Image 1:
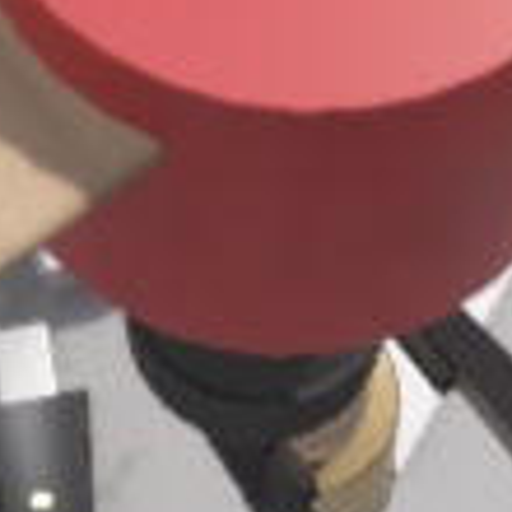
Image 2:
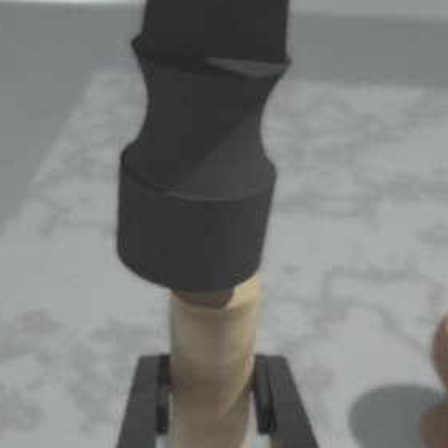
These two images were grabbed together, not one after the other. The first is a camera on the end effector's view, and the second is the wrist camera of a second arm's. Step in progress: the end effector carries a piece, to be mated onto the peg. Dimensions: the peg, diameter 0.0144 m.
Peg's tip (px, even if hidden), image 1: [289, 291]
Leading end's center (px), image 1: [254, 312]
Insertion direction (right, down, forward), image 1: [0.09, 0.39, 0.91]
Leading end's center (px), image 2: [188, 252]
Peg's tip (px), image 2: [214, 282]
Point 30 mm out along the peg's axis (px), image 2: [220, 89]
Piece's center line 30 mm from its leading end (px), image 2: [212, 44]
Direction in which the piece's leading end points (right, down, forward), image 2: [-0.09, 0.77, 0.63]
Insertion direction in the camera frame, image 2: [0.00, 0.77, 0.63]
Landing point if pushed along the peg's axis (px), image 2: [188, 284]
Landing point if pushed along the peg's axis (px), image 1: [258, 326]
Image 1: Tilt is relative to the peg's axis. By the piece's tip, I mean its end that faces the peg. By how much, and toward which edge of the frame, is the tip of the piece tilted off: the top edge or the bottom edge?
3° toward the bottom edge
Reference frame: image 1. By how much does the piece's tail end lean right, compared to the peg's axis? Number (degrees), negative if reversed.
4
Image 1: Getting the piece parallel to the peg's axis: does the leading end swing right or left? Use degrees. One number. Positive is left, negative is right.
-4
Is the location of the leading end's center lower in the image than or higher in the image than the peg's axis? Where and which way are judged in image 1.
Lower
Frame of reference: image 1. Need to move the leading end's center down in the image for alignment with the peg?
No
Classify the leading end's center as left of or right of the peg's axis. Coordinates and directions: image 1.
Left
